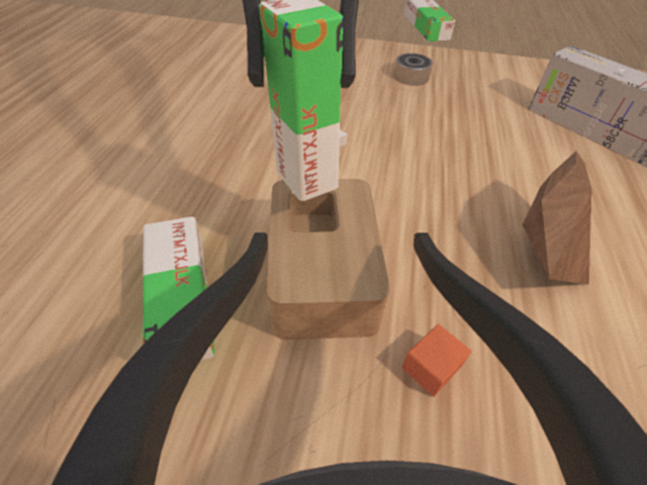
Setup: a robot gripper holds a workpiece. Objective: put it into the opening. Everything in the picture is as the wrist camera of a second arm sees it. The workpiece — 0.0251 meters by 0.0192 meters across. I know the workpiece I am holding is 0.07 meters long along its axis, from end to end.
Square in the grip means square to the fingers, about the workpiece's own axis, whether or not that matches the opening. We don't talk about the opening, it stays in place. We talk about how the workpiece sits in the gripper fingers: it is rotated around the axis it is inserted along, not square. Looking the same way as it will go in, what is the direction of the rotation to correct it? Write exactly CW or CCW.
CW
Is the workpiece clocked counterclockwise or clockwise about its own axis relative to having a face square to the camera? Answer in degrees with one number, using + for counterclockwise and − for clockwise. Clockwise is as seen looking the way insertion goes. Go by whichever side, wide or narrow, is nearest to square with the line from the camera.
27
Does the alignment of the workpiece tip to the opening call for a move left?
No
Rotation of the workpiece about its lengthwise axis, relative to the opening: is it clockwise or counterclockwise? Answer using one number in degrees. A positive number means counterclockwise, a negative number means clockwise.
27
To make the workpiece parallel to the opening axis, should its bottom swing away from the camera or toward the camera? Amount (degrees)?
1 degree away
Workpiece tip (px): (306, 179)
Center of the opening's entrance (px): (312, 209)
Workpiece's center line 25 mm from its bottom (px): (304, 130)
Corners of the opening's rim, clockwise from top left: (289, 190), (333, 190), (337, 230), (289, 230)
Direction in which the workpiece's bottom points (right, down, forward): [0.00, 0.68, 0.73]
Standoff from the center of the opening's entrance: 18 mm
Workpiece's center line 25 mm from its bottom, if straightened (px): (306, 131)
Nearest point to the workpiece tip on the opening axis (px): (313, 180)
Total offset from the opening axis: 3 mm
